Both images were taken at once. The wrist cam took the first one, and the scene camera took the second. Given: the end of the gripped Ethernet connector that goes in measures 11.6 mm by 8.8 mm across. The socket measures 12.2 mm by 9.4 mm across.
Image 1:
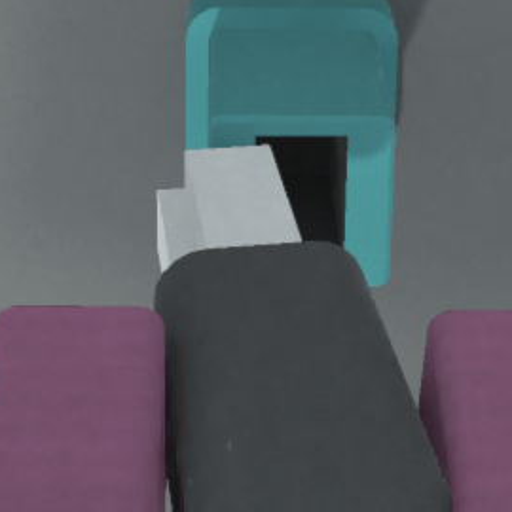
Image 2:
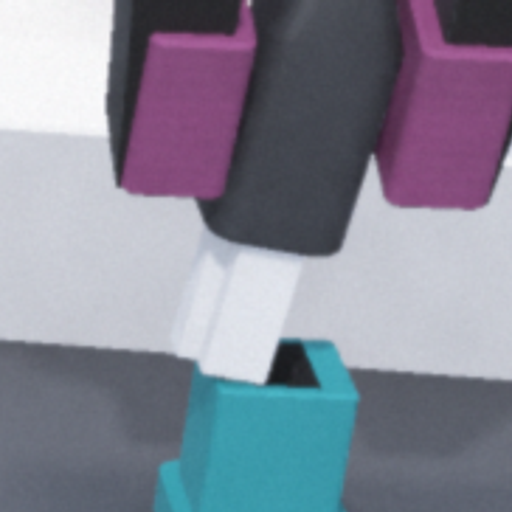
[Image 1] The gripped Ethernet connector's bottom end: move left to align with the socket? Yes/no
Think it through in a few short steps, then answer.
Leading end at (226, 211), socket at (300, 204)
Gap along the axis ≈ 0.6 mm
Pushed straight in, it lands at (226, 207)
Its miss has a component of 73.9 px left
Scale that way ≈ 12.66 px/mm
Offset = 73.9 / 12.66 = 5.8 mm
=> No
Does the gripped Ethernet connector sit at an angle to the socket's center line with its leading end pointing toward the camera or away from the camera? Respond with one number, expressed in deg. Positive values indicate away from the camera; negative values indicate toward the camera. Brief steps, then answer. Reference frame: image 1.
If it were straight, the gripped Ethernet connector would be seen about 32° from end-on
It's seen about 33° from end-on
Its tail end leans 33 - 32 = 1° away from the camera, so its leading end points toward the camera
=> -1
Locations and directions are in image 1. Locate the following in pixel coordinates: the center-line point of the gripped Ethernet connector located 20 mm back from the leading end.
(270, 379)
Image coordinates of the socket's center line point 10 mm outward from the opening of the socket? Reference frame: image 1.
(307, 280)
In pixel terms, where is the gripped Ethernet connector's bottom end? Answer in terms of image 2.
(223, 357)
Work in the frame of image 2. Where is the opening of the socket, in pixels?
(278, 363)
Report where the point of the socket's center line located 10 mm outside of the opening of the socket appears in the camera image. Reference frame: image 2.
(292, 275)
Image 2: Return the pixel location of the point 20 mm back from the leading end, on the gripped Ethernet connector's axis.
(278, 181)
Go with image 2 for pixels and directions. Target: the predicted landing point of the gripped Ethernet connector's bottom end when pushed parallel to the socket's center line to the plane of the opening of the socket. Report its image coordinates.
(222, 362)
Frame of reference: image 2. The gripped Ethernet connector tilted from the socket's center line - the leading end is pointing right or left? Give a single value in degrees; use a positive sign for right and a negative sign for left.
-8
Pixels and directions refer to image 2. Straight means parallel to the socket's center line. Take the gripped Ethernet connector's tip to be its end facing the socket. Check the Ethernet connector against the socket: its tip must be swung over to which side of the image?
Right
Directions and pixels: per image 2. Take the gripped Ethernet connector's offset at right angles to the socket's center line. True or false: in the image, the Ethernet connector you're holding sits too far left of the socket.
True
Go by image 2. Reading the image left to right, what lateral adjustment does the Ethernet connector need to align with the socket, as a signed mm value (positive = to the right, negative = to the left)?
+5.6 mm
